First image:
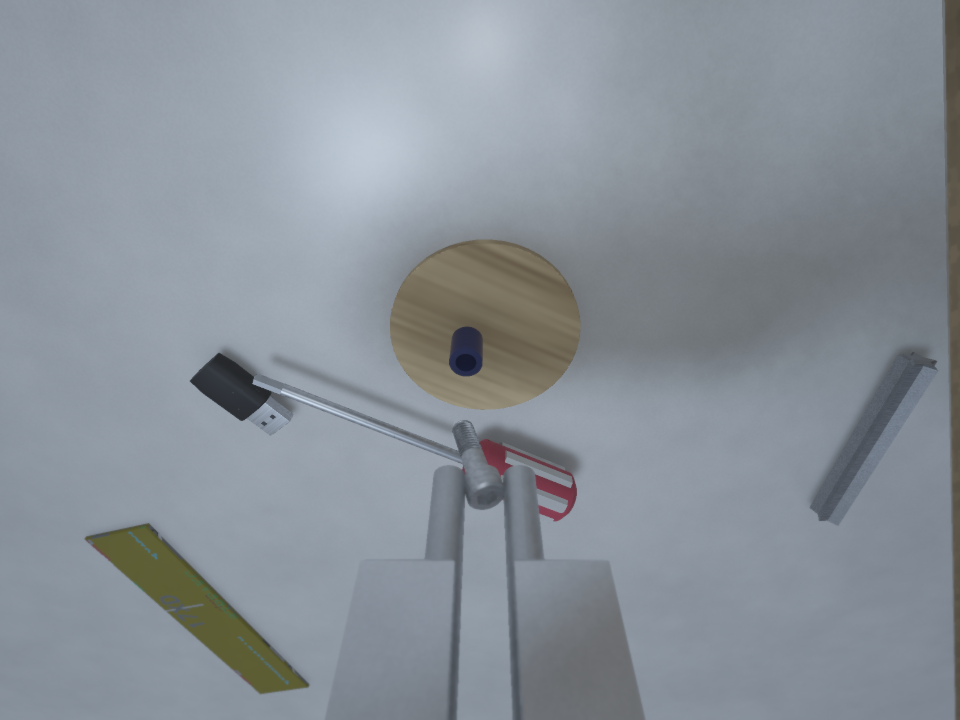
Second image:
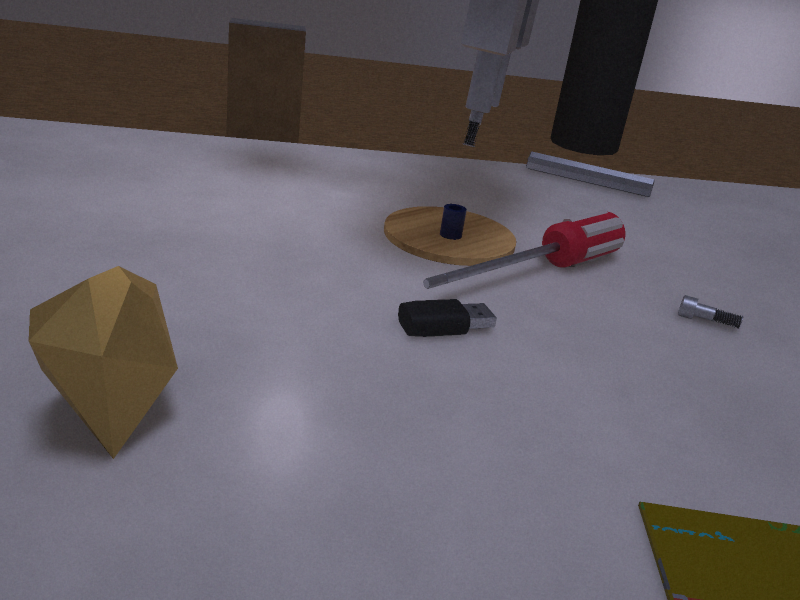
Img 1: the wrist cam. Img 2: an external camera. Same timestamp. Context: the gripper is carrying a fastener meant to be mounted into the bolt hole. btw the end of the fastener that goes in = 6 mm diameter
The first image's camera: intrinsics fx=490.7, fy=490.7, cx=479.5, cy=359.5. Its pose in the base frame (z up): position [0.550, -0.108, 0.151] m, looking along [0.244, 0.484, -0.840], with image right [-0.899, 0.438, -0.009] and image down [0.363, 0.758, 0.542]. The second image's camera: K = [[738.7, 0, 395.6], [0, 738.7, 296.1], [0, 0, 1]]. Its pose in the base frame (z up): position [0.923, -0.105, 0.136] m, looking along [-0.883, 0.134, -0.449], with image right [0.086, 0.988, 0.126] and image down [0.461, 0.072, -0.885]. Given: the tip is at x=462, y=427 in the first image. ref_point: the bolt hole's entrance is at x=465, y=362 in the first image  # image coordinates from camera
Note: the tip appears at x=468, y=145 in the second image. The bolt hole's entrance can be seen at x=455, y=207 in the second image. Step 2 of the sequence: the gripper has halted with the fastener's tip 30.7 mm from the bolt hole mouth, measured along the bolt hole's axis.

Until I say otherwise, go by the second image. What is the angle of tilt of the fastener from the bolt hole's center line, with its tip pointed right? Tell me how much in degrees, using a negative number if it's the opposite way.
-4.9
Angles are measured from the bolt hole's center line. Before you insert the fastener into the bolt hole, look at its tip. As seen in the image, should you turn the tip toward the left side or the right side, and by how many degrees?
The right side, 4.9 degrees
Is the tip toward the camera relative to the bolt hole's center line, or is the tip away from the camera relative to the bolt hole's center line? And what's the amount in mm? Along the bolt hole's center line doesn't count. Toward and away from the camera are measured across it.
0 mm
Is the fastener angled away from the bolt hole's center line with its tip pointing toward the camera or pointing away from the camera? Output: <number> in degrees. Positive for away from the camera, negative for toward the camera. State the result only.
-14.9
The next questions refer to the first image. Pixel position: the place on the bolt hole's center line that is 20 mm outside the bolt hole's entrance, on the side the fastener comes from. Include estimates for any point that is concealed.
x=463, y=400
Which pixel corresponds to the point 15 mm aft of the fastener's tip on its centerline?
x=476, y=467
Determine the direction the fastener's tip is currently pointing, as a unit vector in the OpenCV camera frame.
[-0.26, -0.54, 0.80]
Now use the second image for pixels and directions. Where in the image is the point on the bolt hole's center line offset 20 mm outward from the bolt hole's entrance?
x=462, y=167
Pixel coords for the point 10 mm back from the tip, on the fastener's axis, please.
x=474, y=124
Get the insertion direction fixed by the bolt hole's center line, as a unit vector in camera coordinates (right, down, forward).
[-0.13, 0.88, 0.45]
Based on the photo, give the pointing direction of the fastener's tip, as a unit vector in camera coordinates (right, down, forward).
[-0.24, 0.95, 0.21]
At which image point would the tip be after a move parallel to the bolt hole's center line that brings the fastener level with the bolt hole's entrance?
x=457, y=208
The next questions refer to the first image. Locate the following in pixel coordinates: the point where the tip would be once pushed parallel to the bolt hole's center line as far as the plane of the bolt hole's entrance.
x=466, y=365
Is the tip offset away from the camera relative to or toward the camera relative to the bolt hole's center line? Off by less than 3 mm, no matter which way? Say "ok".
ok
